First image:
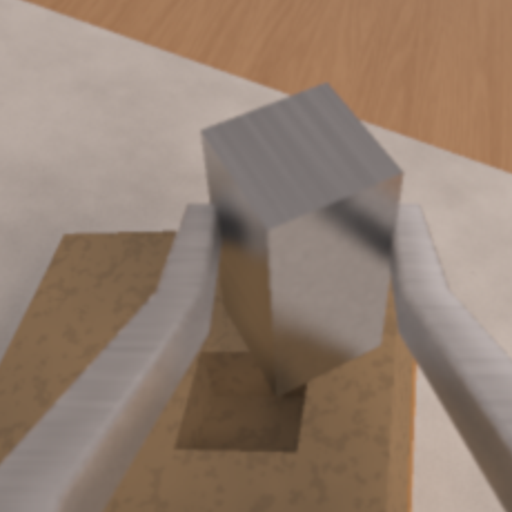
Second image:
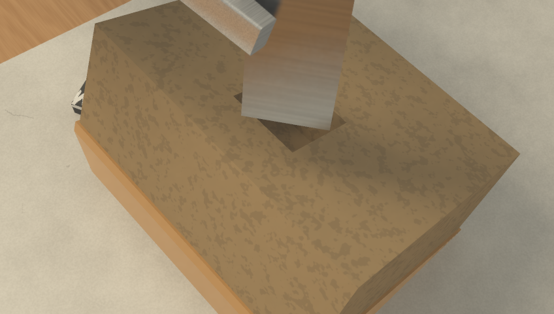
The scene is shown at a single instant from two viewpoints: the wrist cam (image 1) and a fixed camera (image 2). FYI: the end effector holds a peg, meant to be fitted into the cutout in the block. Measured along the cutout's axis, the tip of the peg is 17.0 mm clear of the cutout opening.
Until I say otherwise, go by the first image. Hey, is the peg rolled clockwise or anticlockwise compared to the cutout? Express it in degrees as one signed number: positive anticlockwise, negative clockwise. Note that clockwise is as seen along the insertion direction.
36
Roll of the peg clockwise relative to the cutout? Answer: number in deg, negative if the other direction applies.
-36
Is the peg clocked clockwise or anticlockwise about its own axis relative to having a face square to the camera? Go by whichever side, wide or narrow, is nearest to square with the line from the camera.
anticlockwise
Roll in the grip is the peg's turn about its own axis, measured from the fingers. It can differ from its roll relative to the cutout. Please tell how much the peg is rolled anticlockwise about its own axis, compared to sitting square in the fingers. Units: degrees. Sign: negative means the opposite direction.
29
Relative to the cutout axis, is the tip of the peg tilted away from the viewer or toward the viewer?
away
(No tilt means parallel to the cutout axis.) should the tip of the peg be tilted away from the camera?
no
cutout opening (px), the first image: x=245, y=398
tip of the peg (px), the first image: x=300, y=325
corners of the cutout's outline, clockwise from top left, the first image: x=200, y=351, x=312, y=351, x=297, y=452, x=173, y=449
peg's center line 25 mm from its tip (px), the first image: x=300, y=251
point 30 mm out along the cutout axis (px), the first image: x=216, y=301
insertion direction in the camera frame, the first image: [0.15, 0.76, 0.63]
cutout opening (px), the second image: x=291, y=109
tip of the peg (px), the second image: x=291, y=94
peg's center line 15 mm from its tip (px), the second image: x=297, y=49
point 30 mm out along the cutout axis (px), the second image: x=326, y=32
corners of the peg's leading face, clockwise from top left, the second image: x=256, y=60, x=338, y=74, x=329, y=130, x=241, y=115
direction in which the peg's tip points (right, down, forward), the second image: [-0.08, 0.69, 0.72]
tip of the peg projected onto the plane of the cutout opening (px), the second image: x=272, y=136
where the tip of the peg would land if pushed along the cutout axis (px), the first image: x=312, y=378
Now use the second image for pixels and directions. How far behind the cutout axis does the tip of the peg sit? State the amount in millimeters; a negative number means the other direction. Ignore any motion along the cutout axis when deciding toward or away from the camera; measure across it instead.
-14.7
